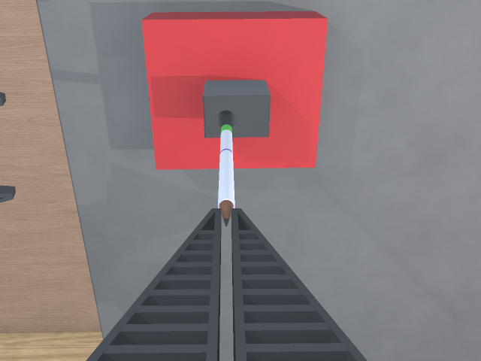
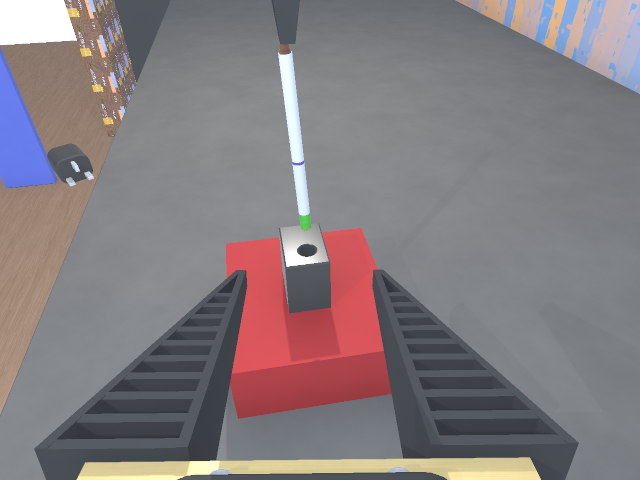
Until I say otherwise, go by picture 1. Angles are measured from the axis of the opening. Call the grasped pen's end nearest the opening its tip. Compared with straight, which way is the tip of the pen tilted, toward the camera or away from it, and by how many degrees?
Away from the camera, 3°

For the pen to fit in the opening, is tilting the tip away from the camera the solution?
No

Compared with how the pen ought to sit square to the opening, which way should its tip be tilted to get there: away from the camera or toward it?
Toward it
